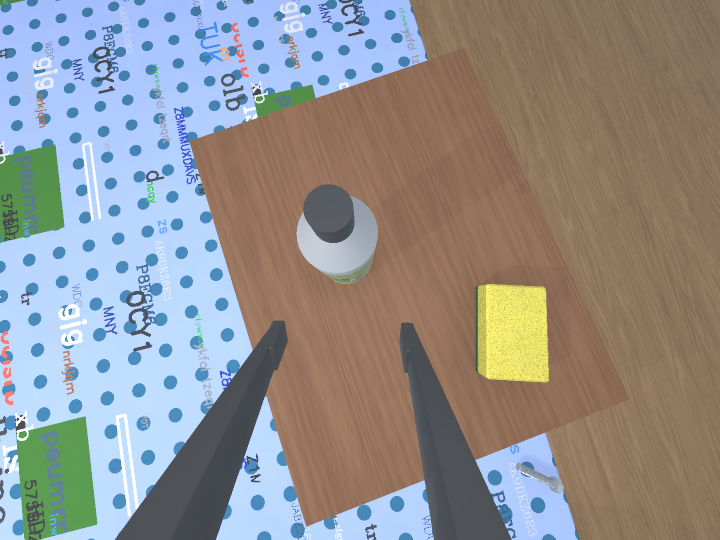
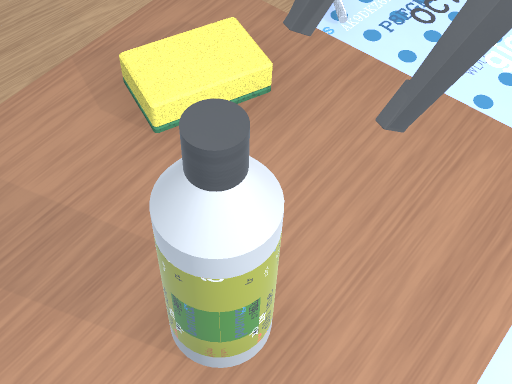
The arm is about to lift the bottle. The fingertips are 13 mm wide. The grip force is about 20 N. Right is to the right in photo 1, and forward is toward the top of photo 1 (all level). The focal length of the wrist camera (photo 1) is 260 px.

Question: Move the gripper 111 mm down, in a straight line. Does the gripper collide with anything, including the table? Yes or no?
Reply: No

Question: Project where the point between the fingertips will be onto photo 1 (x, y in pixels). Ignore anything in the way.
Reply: (351, 319)

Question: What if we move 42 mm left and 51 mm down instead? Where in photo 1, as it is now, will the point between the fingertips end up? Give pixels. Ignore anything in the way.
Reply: (294, 324)

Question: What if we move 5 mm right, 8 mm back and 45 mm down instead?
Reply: (354, 335)
